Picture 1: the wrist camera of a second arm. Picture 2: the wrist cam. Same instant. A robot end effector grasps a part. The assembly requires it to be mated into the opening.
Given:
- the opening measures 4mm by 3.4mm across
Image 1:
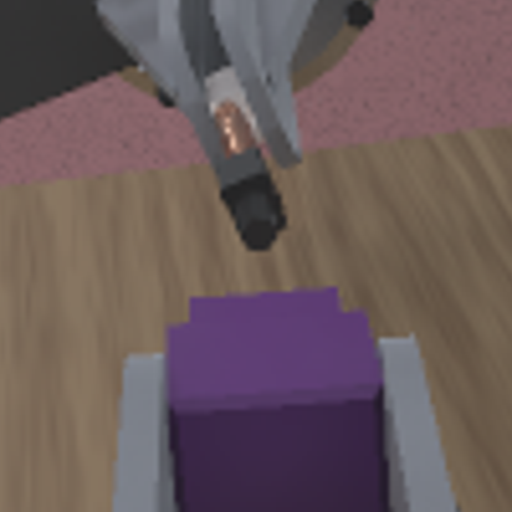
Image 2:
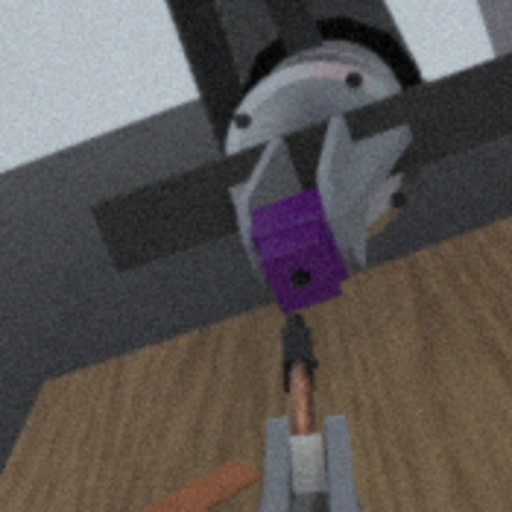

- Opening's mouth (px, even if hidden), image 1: (268, 361)
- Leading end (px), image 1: (259, 234)
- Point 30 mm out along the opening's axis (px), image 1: (256, 239)
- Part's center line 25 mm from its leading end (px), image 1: (243, 158)
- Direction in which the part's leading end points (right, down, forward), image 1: [0.09, 0.11, -0.99]
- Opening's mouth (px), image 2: (301, 278)
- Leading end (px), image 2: (294, 321)
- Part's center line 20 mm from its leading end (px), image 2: (299, 383)
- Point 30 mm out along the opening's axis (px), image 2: (303, 358)
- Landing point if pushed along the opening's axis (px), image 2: (293, 265)
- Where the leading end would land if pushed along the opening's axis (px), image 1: (269, 326)
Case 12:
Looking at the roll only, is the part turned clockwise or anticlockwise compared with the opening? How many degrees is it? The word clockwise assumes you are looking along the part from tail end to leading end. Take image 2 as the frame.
Hard to tell from this view: somewhere between 23.0° clockwise and 6.0° anticlockwise. I'd look again from closer, or from another side.
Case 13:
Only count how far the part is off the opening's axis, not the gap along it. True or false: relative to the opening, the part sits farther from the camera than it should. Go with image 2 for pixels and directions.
False
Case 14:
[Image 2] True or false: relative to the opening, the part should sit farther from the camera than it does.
True
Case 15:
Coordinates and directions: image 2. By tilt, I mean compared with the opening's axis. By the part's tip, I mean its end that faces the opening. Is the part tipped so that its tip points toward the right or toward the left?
Its tip points toward the left.
